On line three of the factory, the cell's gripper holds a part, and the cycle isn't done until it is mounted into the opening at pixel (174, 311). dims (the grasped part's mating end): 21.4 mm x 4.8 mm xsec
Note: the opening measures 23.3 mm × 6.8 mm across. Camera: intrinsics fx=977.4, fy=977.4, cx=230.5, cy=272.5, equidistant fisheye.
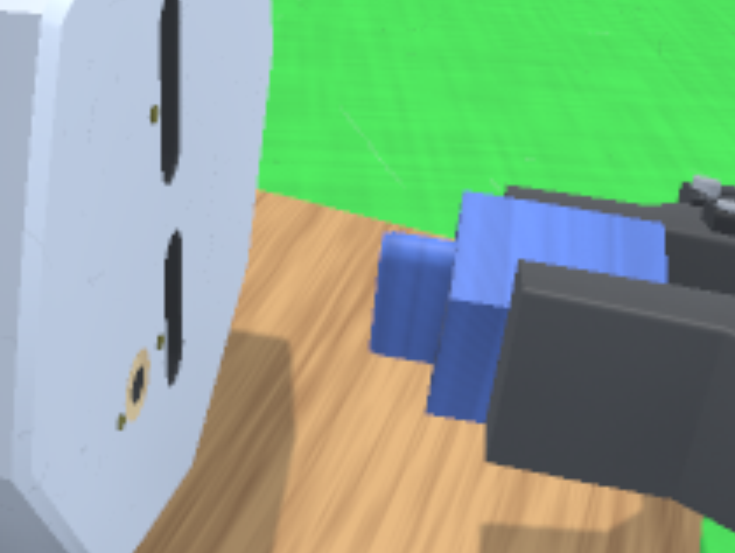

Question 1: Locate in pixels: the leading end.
(376, 295)

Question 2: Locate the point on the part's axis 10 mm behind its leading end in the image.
(457, 308)

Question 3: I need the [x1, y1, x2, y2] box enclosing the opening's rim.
[165, 233, 182, 383]

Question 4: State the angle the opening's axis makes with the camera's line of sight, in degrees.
76

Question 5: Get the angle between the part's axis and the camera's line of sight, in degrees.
88

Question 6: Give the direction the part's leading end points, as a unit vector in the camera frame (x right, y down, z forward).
[-0.97, -0.16, 0.19]

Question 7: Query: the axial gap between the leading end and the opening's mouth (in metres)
0.026

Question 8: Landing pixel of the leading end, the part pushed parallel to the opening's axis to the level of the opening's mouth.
(173, 262)

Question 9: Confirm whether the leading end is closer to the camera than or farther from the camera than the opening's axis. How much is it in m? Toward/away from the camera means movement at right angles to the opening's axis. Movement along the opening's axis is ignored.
0.005 m closer

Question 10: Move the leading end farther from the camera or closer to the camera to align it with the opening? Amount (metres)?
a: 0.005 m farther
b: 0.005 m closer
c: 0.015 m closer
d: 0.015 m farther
a

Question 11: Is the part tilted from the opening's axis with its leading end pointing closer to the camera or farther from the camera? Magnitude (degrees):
0°

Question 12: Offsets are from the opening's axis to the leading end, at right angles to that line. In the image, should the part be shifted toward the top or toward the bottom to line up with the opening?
Toward the bottom

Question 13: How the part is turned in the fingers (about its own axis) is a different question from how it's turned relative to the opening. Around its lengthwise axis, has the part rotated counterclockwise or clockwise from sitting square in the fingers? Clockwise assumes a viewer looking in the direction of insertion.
counterclockwise

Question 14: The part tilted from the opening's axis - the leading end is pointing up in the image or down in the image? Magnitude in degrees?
0°

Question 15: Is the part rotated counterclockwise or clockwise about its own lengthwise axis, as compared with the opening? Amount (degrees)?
16° counterclockwise
